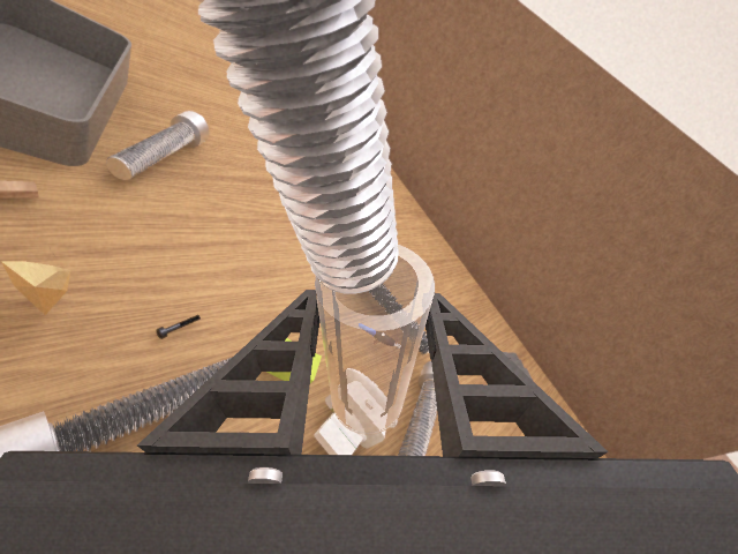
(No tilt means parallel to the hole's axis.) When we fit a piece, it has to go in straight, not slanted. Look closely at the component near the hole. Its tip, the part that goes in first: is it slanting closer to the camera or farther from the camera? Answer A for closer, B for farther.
B

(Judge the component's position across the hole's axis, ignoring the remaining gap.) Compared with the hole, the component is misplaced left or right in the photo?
Left

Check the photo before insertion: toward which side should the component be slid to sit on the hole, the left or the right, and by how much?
The right, 4.6 mm

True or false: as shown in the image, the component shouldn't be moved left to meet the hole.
True

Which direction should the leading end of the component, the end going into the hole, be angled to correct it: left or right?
left

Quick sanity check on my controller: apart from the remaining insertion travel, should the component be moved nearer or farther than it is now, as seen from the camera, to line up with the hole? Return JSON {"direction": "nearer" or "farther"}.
{"direction": "nearer"}

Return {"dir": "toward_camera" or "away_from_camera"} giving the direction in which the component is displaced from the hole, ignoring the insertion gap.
{"dir": "away_from_camera"}
